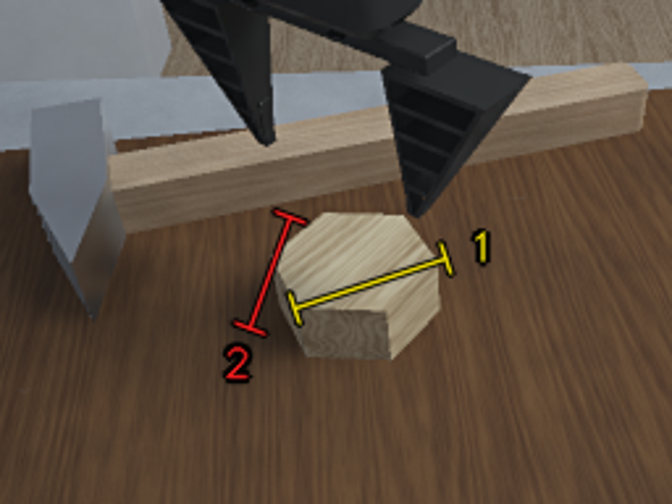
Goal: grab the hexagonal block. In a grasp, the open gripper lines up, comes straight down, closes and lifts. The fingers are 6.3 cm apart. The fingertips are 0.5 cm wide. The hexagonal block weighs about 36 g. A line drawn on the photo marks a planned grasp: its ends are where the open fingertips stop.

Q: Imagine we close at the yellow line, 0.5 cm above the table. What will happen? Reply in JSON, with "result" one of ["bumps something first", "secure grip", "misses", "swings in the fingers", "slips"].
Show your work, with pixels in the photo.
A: Open fingertips: [294, 308] and [445, 258]
Way in: a finger hits the hexagonal block at [288, 272].
Answer: {"result": "bumps something first"}
